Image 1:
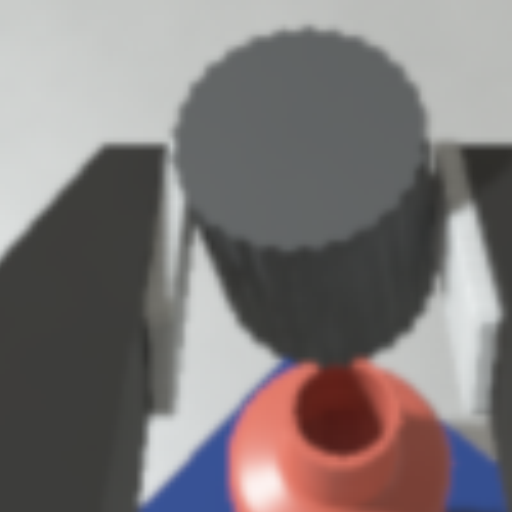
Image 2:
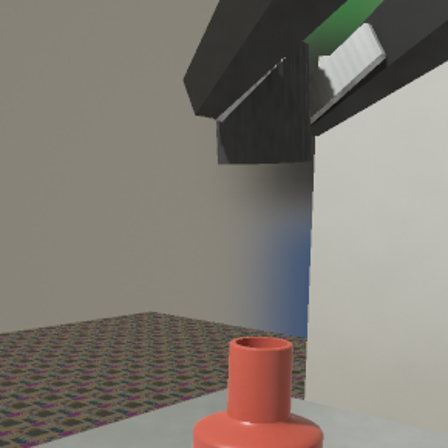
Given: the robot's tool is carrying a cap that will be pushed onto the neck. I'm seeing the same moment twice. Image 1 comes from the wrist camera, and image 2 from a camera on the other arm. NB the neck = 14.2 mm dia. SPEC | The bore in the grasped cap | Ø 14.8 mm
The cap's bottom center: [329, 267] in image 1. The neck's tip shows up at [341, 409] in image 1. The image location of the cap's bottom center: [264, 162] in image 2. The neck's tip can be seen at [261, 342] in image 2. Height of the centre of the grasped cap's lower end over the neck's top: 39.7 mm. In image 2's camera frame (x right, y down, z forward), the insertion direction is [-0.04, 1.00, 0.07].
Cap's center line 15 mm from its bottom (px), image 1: [311, 190]
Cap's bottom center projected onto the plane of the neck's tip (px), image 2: [258, 343]
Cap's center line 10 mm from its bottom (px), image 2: [263, 115]
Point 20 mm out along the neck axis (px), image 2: [264, 252]
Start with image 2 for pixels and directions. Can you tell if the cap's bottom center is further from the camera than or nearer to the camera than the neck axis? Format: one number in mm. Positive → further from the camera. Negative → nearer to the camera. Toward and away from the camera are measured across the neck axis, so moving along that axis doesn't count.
-1.4
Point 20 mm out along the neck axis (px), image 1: [343, 344]
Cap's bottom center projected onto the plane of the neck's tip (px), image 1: [329, 414]
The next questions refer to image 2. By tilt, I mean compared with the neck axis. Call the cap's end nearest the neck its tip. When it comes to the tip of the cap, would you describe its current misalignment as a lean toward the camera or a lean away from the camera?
Away
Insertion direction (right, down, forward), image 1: [0.00, 0.48, 0.88]
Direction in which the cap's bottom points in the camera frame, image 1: [0.10, 0.47, 0.88]
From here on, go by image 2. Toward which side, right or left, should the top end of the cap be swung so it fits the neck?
right
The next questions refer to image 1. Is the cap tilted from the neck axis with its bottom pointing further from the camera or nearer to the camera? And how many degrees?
1° further
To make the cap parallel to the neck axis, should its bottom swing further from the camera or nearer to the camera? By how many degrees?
1° nearer
